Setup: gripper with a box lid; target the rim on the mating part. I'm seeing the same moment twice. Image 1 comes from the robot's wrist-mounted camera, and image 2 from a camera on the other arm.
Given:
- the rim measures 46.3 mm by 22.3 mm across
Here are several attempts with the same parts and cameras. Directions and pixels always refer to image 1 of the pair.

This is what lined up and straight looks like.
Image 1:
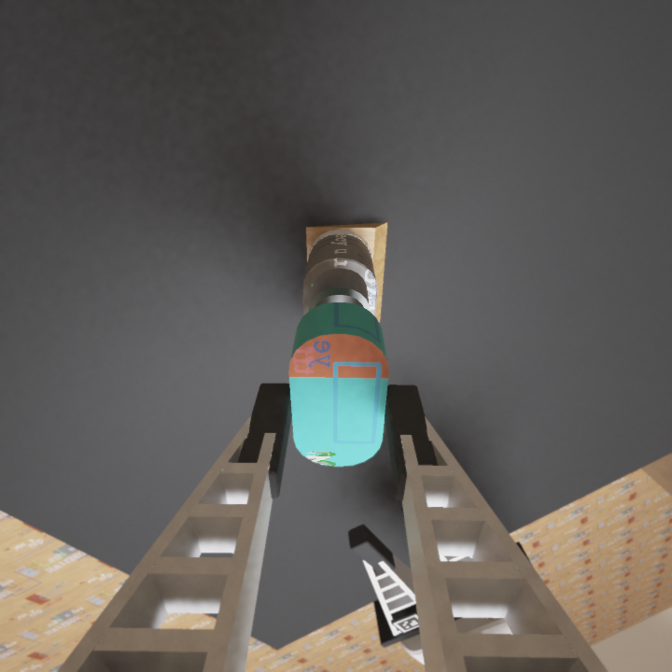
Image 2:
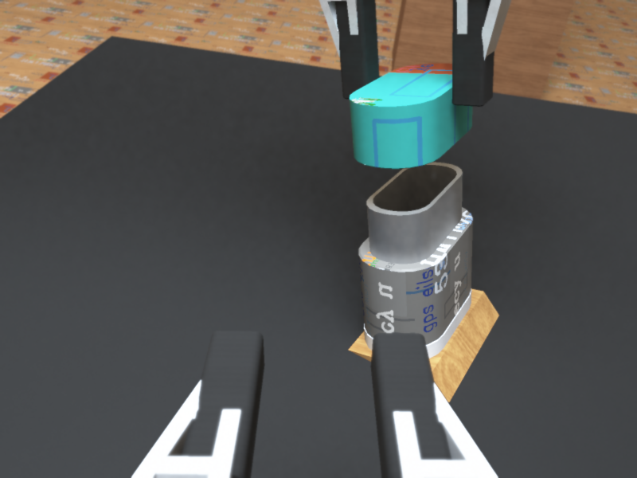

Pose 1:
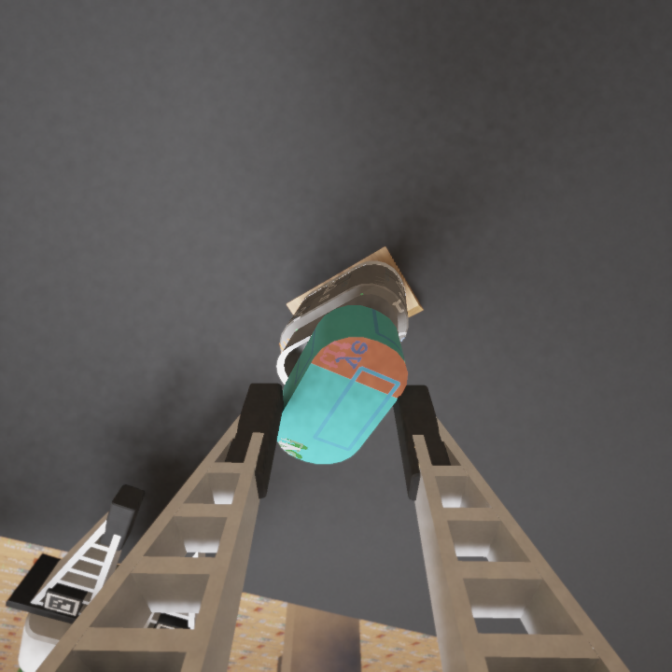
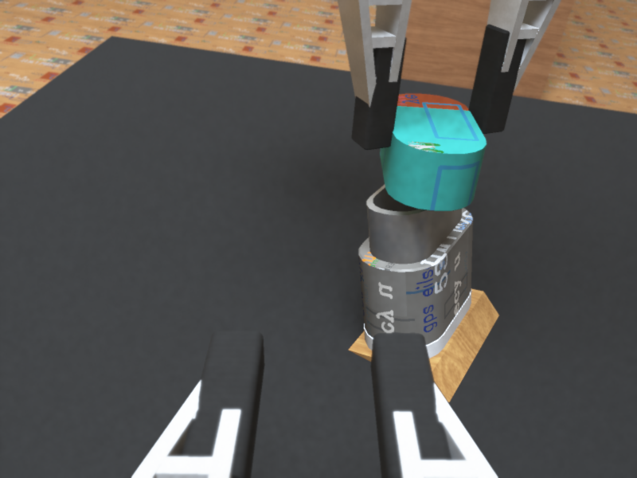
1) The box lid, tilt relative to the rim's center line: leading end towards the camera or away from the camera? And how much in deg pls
towards, 6°
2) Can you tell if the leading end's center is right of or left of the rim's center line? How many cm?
right, 0.21 cm
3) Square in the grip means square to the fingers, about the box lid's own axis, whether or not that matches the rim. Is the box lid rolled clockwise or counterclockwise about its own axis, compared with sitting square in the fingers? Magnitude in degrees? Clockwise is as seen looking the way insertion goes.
clockwise, 26°
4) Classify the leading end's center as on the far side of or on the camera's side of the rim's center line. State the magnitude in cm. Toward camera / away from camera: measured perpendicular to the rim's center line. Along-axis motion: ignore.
far side, 0.20 cm

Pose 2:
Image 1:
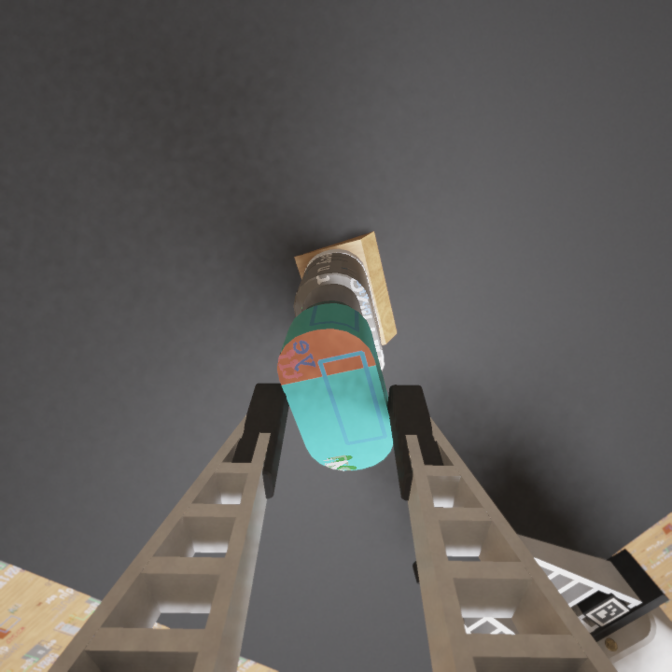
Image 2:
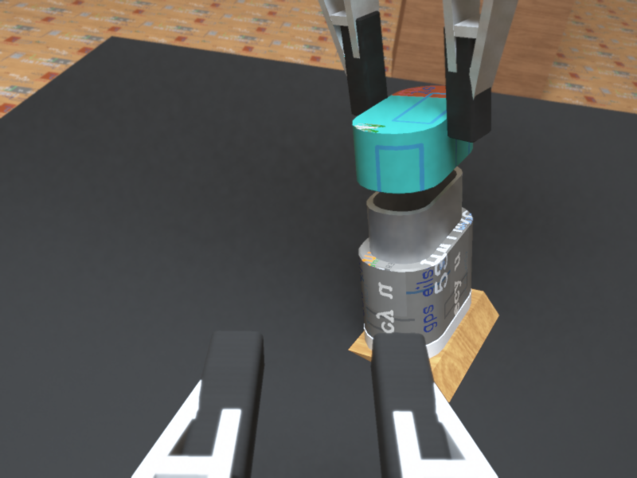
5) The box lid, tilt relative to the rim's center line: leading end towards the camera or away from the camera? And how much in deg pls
0°
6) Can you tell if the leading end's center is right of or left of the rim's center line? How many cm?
right, 0.08 cm
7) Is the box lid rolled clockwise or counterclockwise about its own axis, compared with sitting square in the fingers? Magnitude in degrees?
counterclockwise, 16°
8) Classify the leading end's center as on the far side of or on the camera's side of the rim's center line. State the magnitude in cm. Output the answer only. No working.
far side, 0.02 cm

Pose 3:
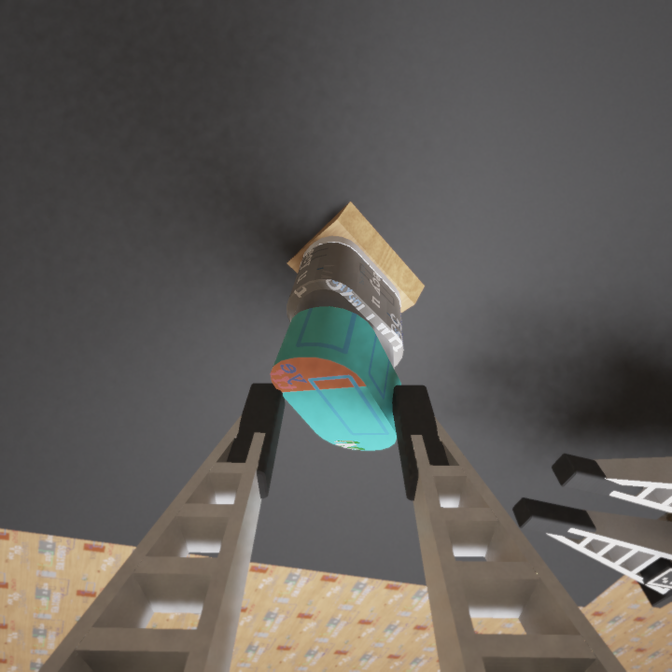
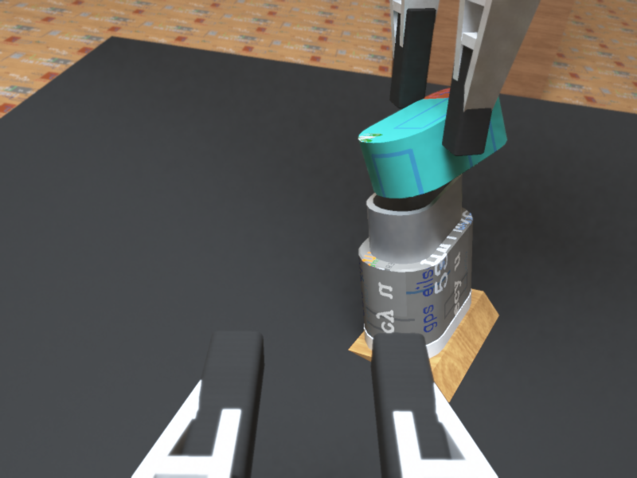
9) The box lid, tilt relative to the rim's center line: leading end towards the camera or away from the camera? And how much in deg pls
towards, 11°
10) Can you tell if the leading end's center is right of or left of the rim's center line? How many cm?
right, 0.20 cm
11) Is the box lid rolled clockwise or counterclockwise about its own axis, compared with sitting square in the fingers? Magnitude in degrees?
counterclockwise, 25°
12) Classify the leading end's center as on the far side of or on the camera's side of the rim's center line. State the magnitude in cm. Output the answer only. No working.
camera's side, 0.83 cm

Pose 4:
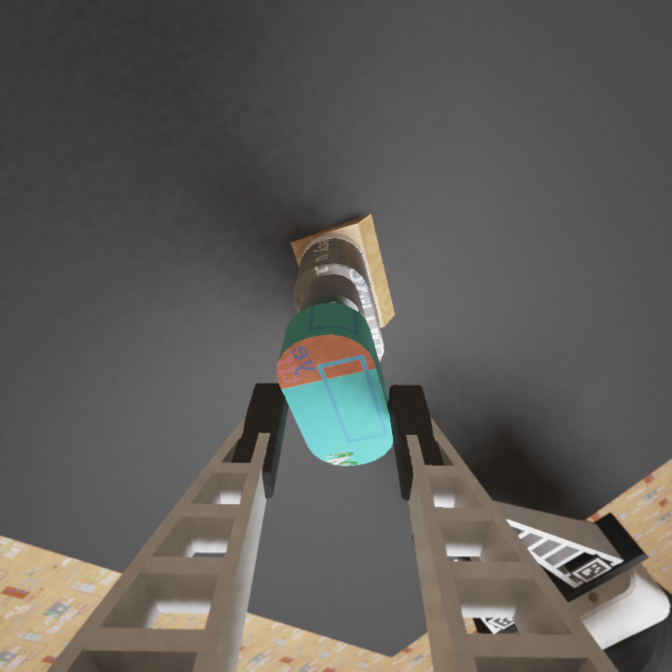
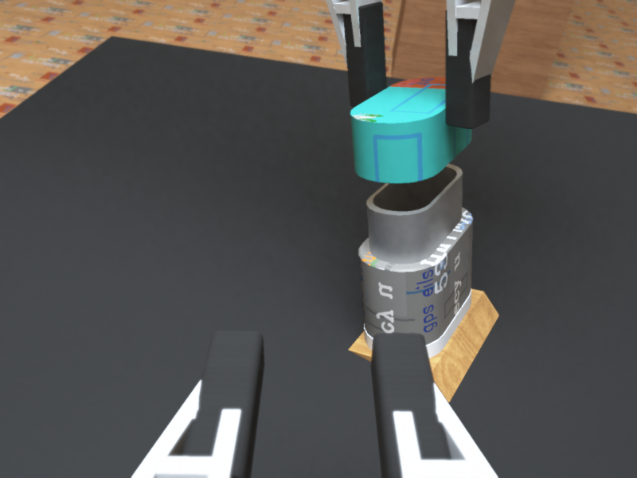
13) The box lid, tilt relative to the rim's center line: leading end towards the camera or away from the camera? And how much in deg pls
0°
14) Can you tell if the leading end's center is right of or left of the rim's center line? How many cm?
left, 0.02 cm
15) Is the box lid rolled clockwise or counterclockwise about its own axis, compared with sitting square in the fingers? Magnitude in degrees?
counterclockwise, 16°
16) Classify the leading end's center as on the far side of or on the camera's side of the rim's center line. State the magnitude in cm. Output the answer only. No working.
camera's side, 0.01 cm

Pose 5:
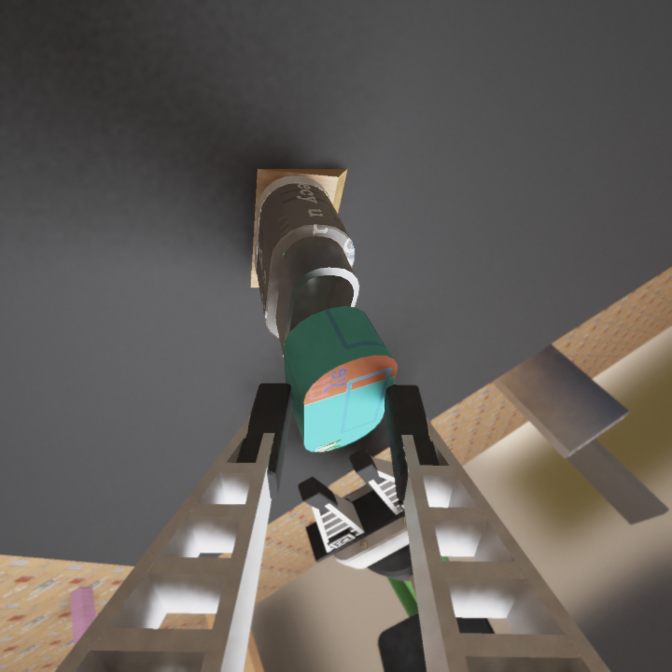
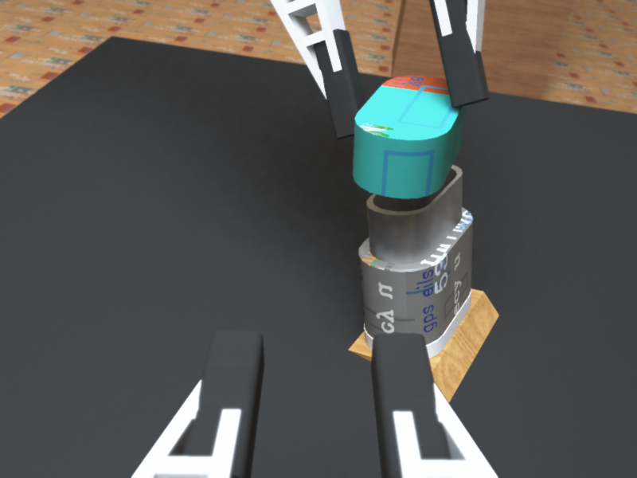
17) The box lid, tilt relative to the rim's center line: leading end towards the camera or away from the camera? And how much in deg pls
towards, 6°
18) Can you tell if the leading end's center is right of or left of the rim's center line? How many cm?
left, 0.19 cm
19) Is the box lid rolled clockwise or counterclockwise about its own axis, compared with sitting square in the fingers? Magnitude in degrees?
clockwise, 4°
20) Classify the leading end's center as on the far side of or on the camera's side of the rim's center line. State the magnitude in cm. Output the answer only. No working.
far side, 0.61 cm
